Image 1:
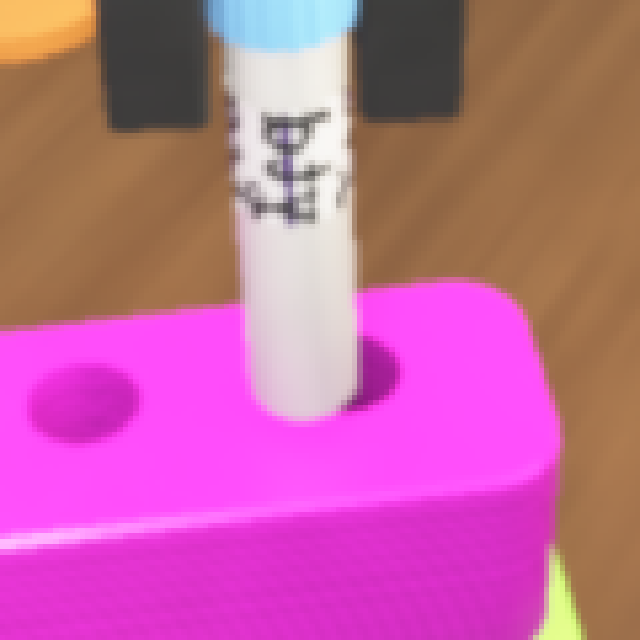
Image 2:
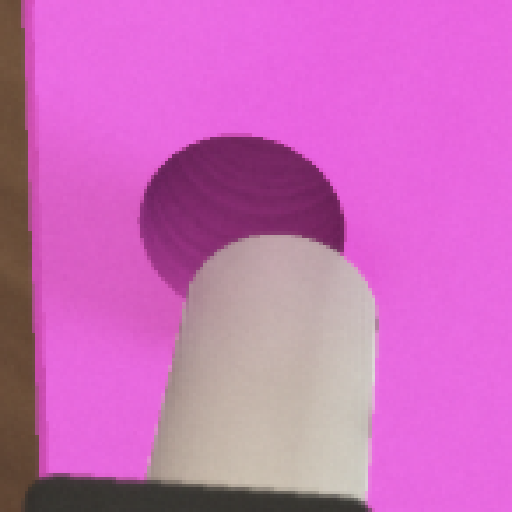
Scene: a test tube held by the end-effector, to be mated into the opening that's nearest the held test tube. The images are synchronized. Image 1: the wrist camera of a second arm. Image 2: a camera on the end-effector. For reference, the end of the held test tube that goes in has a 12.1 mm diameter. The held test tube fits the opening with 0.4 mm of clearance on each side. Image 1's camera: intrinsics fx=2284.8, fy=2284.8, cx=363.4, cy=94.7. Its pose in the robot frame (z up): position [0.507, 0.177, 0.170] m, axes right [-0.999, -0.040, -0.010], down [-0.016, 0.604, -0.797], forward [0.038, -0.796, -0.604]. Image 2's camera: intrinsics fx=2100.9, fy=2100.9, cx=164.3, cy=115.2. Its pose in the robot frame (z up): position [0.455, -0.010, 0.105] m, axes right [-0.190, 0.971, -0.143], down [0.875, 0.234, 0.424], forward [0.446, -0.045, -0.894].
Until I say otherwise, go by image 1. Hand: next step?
Move the test tube 4.6 mm to the right and 3.3 mm further from the camera. Then guide it straight in.
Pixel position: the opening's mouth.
(345, 371)
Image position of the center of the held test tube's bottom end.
(304, 385)
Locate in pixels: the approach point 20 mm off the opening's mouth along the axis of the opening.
(342, 237)
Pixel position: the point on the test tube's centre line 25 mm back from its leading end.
(294, 216)
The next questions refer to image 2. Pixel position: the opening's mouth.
(241, 227)
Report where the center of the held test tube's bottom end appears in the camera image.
(281, 310)
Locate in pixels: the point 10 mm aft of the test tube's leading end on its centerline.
(268, 400)
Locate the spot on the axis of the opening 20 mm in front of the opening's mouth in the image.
(200, 402)
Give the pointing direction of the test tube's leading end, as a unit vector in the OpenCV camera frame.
[0.13, -0.44, 0.89]
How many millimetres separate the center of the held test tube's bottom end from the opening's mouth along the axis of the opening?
1.4 mm
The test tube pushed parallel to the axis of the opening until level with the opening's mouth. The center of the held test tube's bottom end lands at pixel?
(283, 299)
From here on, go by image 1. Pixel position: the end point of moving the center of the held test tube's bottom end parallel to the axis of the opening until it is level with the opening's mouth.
(304, 394)
